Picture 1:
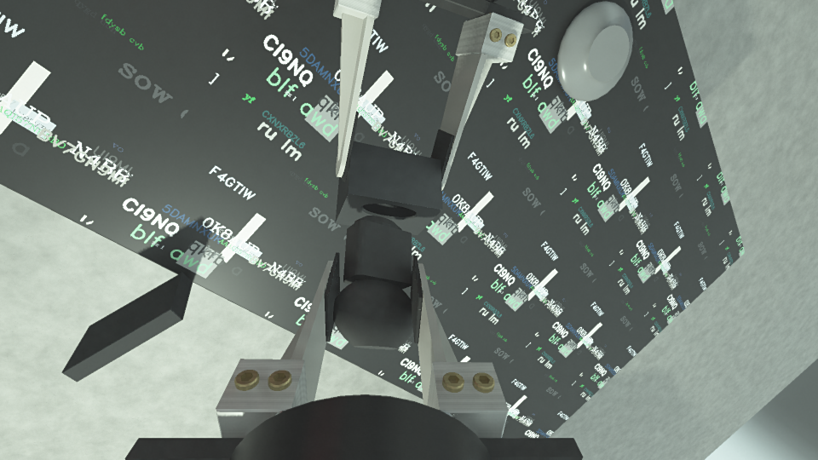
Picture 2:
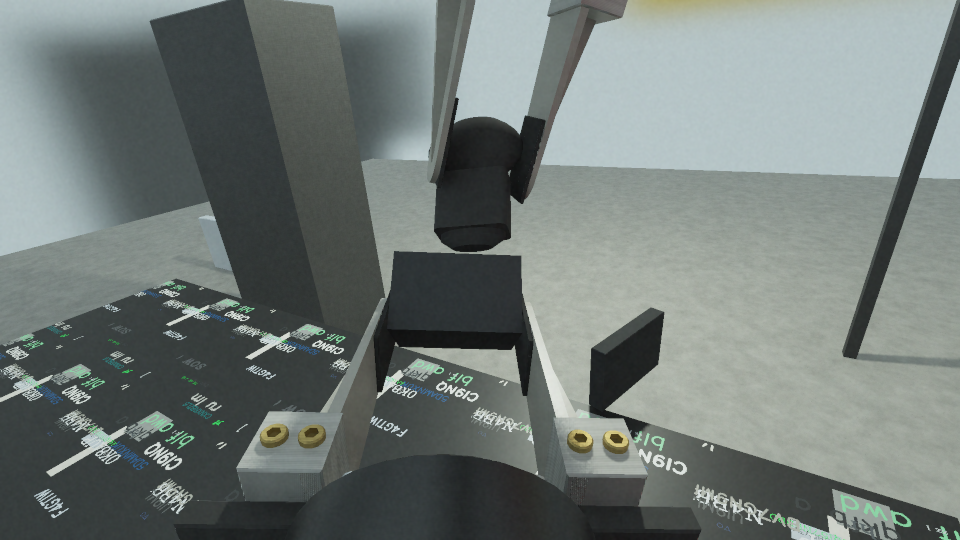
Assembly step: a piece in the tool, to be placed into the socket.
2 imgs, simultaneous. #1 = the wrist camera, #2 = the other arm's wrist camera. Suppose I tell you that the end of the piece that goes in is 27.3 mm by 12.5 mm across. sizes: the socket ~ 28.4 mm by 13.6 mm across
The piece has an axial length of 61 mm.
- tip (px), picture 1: [380, 220]
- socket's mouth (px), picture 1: [389, 211]
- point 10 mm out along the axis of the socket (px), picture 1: [389, 229]
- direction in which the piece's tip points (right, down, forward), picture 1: [0.00, -0.92, 0.39]
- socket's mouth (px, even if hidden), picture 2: [458, 264]
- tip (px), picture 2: [472, 248]
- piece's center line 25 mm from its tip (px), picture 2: [473, 194]
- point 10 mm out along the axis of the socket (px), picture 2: [459, 241]
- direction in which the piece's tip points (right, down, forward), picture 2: [-0.02, 0.94, -0.33]
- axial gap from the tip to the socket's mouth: 6.5 mm
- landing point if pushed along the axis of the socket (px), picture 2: [472, 263]
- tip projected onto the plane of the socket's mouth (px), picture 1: [380, 208]
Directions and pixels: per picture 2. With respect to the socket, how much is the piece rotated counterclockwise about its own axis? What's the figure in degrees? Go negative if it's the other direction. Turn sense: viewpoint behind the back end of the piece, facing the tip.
-14.7
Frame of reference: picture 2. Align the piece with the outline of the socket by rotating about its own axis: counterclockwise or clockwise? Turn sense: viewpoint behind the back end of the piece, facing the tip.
counterclockwise
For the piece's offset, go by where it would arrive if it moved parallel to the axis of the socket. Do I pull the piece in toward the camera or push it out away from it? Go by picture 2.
Push it out away from the camera, 1.7 mm.
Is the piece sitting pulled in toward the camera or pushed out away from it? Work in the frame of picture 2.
Pulled in toward the camera, 1.7 mm.
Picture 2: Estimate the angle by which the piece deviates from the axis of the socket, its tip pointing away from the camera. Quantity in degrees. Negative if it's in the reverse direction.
0.0
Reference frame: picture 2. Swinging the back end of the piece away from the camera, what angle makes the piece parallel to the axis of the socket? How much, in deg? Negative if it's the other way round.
0.0
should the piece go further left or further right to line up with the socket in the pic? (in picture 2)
further left
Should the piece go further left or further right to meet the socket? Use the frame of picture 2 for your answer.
left
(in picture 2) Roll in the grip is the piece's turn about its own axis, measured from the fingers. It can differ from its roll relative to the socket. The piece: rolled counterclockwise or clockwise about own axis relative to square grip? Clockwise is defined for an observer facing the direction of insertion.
clockwise
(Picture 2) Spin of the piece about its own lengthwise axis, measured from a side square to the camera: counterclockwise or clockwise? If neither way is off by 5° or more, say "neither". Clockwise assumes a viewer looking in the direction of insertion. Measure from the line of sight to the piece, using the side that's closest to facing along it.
clockwise
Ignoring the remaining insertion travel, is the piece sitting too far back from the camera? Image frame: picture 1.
No.
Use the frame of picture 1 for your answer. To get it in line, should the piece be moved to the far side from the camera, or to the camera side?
To the far side from the camera, 3.1 mm.
